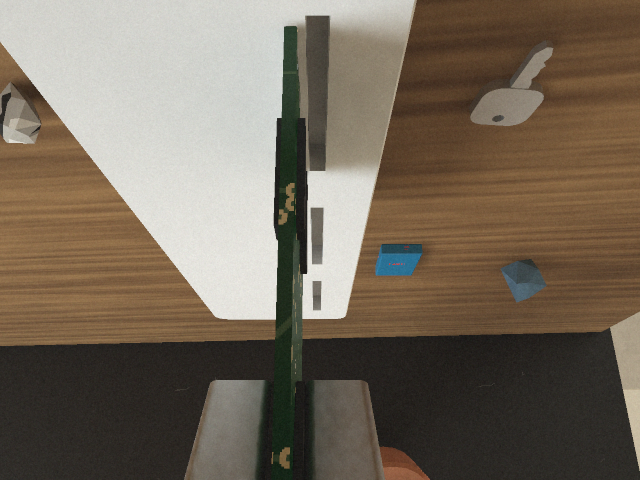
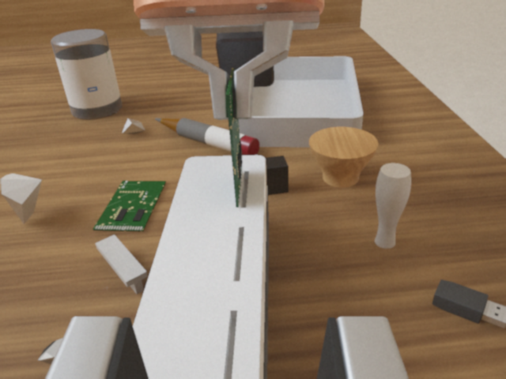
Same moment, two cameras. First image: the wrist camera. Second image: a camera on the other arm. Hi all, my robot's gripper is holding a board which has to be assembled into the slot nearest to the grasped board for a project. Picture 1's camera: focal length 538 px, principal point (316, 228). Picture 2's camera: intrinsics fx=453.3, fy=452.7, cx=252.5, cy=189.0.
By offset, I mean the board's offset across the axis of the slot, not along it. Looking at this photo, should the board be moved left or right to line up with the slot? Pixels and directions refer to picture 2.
It should be moved right.
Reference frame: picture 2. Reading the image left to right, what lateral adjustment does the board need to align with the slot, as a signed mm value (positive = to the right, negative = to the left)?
+3.4 mm
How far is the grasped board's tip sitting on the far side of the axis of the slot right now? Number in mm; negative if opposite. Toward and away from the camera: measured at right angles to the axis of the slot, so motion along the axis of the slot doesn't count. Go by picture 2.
-0.4
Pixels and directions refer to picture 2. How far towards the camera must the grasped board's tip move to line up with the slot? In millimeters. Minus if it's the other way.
-0.4
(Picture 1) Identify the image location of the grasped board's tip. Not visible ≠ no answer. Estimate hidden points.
(296, 113)
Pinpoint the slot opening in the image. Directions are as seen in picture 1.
(317, 110)
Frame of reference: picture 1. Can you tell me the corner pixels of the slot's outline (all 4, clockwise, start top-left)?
(305, 15), (330, 15), (325, 170), (309, 170)
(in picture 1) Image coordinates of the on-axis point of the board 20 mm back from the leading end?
(294, 232)
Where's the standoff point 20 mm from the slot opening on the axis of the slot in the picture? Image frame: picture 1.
(317, 229)
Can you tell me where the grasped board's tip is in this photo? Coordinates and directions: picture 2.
(239, 188)
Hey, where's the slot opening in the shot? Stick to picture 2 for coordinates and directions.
(245, 188)
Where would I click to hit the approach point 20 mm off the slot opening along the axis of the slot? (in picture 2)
(243, 158)
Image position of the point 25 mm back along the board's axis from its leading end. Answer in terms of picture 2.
(236, 151)
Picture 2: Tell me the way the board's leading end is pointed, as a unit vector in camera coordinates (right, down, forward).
[0.05, 0.83, 0.55]
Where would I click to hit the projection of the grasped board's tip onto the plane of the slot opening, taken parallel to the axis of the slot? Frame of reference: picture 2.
(239, 189)
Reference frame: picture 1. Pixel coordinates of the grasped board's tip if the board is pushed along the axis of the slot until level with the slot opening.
(296, 112)
